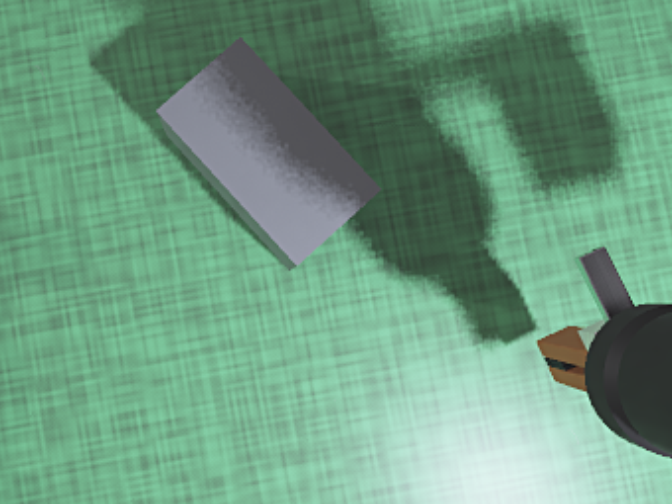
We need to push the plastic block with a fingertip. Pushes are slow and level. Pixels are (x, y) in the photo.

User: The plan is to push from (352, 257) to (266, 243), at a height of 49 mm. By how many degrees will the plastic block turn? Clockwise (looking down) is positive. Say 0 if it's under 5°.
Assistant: 28
